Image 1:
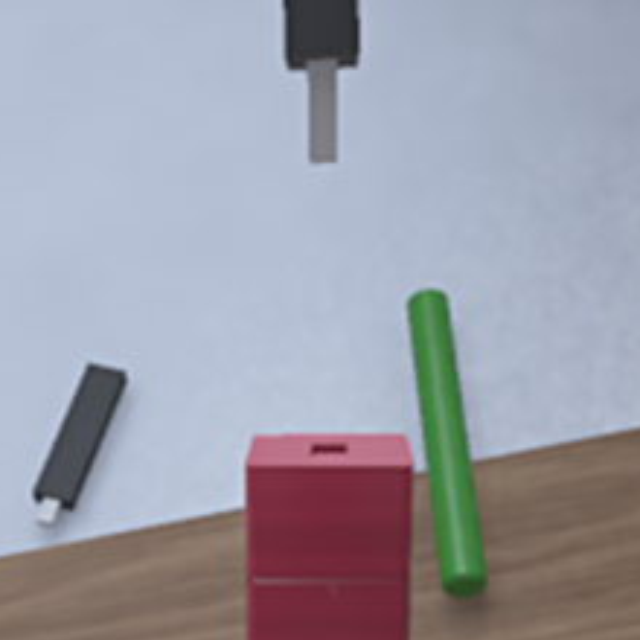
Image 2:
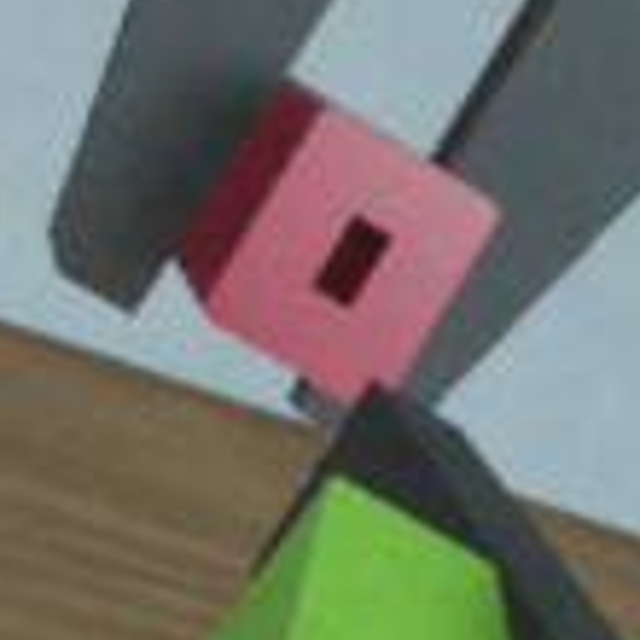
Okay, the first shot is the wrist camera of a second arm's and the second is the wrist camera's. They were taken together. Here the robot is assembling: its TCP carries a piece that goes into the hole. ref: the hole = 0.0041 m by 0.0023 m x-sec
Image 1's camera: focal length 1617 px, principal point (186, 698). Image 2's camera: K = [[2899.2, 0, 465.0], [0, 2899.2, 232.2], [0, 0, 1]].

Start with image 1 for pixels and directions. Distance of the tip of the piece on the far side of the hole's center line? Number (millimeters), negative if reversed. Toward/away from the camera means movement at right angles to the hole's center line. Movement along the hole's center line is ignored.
7
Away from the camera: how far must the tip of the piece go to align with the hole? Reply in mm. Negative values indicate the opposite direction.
-7
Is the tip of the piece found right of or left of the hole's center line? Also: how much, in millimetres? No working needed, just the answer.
0 mm
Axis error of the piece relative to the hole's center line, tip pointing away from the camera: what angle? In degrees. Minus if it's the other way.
-2
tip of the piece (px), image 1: (323, 162)
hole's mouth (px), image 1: (329, 448)
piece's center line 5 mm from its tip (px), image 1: (322, 77)
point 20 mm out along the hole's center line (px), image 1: (331, 104)
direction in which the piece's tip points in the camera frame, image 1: [0.04, 0.96, 0.28]
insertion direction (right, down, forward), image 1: [0.02, 0.95, 0.31]
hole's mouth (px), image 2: (352, 261)
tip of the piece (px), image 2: (335, 466)
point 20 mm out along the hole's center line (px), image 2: (424, 334)
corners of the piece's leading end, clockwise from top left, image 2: (340, 419), (376, 439), (331, 512), (295, 492)
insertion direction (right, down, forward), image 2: [-0.18, -0.14, 0.97]
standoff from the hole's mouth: 17 mm
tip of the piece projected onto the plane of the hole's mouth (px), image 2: (286, 389)
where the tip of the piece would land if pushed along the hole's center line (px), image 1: (322, 431)
